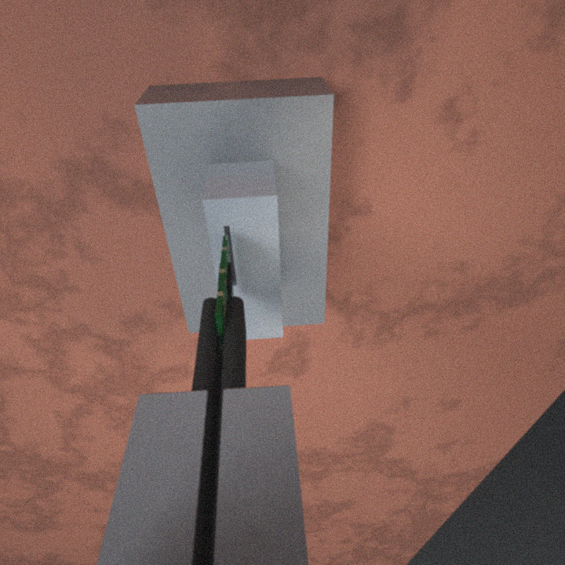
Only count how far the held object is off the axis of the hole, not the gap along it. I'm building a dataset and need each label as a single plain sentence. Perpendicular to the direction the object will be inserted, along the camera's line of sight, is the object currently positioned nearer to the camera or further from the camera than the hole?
It is positioned further from the camera.
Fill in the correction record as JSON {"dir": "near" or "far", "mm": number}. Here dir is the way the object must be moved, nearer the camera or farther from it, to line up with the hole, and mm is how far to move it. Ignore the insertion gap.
{"dir": "near", "mm": 0.9}
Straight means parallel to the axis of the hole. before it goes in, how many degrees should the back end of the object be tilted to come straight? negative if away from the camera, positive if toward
-2°
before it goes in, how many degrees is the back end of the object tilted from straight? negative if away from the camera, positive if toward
+2°
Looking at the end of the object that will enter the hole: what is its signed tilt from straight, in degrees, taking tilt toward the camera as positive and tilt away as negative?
-2°
